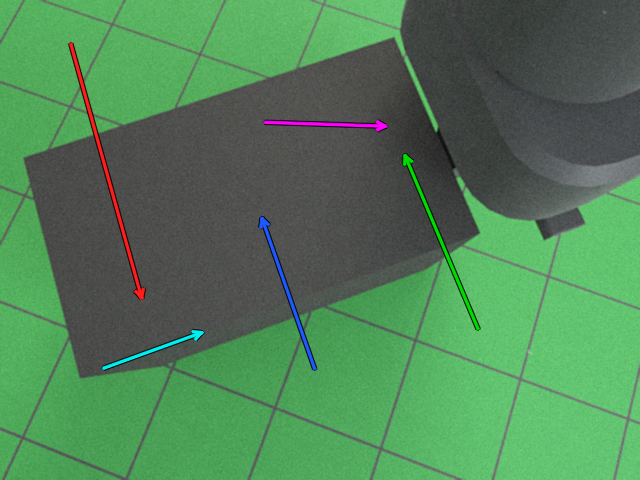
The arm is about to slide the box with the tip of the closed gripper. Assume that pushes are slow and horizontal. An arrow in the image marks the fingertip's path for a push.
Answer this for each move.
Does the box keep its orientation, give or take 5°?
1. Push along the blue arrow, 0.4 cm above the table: Yes.
